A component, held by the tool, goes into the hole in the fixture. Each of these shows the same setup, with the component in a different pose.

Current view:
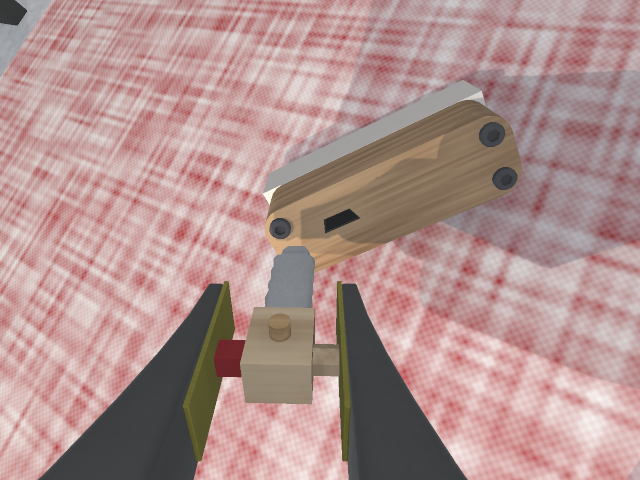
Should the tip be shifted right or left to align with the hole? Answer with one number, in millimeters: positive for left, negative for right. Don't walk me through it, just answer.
-12.8

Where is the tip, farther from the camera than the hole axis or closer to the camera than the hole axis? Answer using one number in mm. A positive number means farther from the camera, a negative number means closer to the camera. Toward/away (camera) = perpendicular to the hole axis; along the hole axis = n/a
6.2

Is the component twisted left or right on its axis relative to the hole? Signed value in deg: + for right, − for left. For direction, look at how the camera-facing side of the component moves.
26
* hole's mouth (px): (339, 220)
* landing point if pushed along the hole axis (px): (297, 237)
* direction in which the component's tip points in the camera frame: [0.03, -0.52, 0.86]
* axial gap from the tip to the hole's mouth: 6.4 mm

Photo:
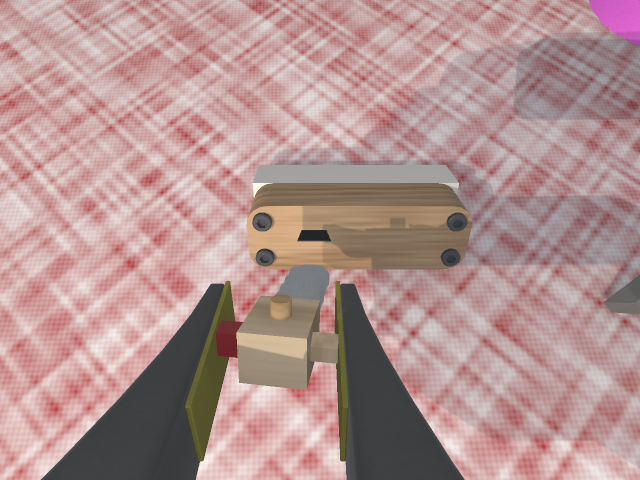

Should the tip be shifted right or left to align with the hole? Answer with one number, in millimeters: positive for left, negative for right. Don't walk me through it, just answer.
0.1

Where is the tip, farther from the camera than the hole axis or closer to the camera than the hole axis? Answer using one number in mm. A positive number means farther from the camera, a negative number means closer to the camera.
-0.3

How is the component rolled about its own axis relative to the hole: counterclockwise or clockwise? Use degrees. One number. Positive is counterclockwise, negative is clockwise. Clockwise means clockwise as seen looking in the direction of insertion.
0
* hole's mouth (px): (314, 235)
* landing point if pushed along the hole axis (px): (314, 235)
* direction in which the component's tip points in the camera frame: [0.15, -0.30, 0.94]
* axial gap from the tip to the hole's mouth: 19.7 mm

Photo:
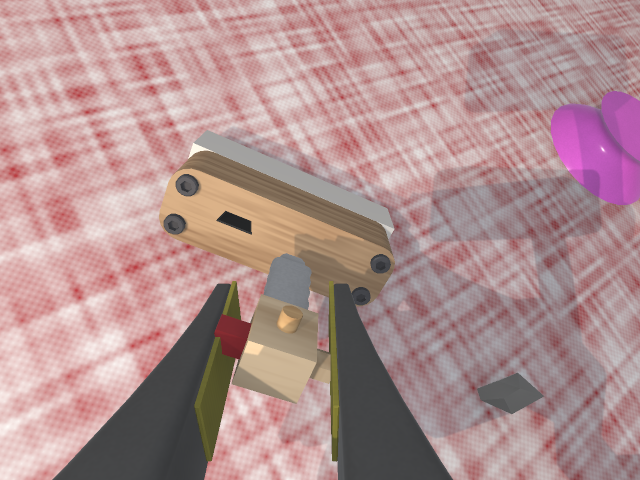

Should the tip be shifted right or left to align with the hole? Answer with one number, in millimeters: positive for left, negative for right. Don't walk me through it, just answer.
19.3

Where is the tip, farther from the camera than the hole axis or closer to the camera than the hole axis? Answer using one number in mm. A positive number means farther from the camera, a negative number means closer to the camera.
1.9

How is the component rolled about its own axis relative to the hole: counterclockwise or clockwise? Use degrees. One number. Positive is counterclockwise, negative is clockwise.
3
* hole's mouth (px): (236, 221)
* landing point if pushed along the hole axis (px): (294, 243)
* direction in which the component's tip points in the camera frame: [0.02, -0.40, 0.91]
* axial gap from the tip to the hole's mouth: 9.7 mm

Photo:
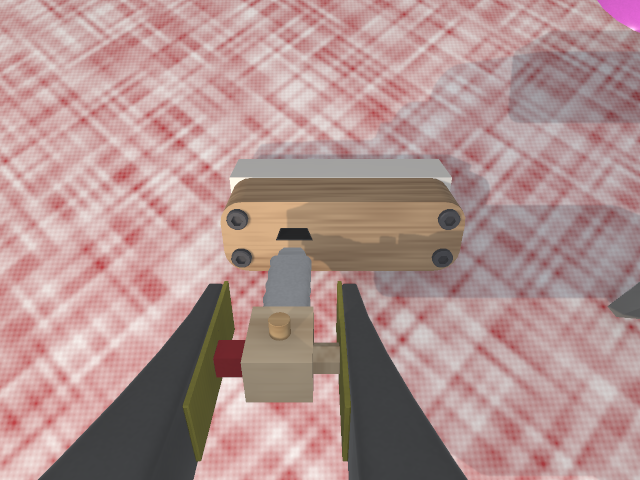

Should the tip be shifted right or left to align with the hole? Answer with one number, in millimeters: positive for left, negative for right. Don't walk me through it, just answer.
0.0

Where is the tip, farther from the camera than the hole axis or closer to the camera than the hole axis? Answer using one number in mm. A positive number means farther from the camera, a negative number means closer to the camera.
0.0

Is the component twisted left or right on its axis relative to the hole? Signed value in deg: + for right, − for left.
0
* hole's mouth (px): (294, 234)
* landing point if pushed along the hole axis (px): (294, 234)
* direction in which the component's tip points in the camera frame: [0.00, -0.50, 0.86]
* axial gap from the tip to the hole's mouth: 9.3 mm

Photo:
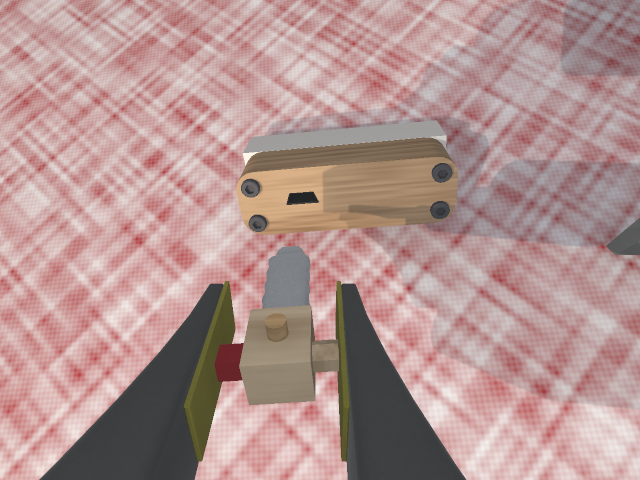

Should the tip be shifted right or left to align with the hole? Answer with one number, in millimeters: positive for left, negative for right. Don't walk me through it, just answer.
-0.8

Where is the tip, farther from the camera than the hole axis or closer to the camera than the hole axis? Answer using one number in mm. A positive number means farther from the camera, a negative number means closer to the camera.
2.5

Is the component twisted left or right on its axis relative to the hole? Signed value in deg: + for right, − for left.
1
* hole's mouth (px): (302, 198)
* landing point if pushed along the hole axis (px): (298, 204)
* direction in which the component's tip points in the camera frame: [-0.01, -0.51, 0.86]
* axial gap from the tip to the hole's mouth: 28.9 mm
